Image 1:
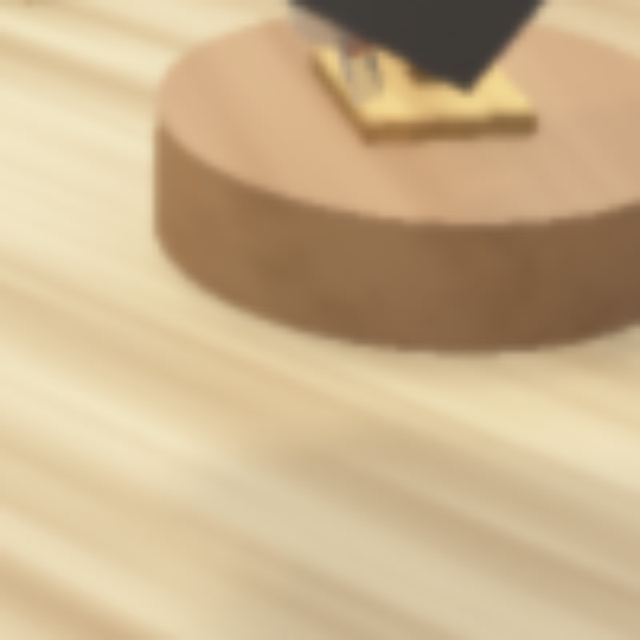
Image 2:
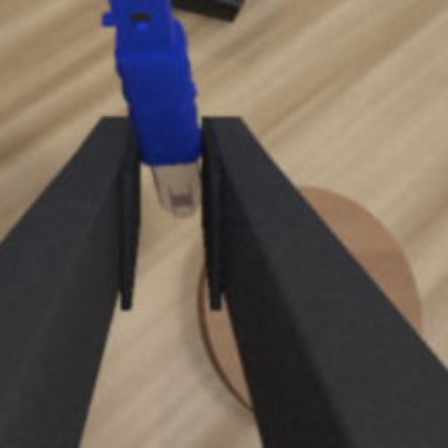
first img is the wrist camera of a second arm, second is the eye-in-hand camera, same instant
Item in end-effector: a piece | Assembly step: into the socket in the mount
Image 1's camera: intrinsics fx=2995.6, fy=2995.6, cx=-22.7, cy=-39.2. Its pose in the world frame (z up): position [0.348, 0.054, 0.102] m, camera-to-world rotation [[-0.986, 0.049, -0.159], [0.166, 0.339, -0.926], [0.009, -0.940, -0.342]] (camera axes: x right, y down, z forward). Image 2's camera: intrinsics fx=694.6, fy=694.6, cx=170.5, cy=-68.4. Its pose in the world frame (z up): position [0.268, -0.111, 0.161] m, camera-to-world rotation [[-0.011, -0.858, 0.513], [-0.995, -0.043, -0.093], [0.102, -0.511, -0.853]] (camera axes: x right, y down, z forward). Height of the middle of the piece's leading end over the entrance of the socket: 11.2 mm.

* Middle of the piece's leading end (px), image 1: (364, 87)
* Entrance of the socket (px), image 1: (421, 76)
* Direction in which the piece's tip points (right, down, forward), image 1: [0.25, 0.79, 0.56]
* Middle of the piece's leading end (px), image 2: (184, 212)
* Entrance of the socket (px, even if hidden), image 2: (322, 297)
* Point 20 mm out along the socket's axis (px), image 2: (356, 290)
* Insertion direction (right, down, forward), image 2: [-0.10, 0.51, 0.85]
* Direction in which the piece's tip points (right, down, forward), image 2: [0.11, 0.74, 0.66]
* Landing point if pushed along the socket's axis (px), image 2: (178, 222)
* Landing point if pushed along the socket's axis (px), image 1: (355, 236)

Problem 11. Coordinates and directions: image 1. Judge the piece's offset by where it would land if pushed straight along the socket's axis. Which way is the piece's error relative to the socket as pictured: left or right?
Left

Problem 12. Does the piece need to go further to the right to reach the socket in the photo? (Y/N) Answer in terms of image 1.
Y

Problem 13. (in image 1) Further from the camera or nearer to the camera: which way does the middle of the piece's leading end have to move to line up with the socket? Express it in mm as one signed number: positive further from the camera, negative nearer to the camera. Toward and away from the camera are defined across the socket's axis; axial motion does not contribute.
30.7

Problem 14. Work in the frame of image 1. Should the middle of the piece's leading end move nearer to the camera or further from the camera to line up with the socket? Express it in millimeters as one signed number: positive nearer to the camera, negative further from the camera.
-30.7

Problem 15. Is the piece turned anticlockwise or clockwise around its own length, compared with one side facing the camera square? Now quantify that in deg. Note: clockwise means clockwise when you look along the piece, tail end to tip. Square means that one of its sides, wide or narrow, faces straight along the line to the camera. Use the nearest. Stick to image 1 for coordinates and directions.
Can't tell exactly from this view: probably between 32° clockwise and 23° anticlockwise. I'd look again from closer, or from another side.

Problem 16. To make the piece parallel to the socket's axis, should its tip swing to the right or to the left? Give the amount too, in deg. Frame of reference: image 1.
Hard to tell from this view: somewhere between 27° left and 6° right. A closer look or another angle would help.

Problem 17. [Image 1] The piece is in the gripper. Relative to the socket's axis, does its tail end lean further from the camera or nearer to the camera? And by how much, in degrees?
Unclear from this view: somewhere between 27° nearer and 7° further. I'd look again from closer, or from another side.

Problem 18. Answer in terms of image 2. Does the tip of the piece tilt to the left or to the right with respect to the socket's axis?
Right

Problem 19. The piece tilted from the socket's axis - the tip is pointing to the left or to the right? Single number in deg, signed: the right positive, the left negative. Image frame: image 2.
12
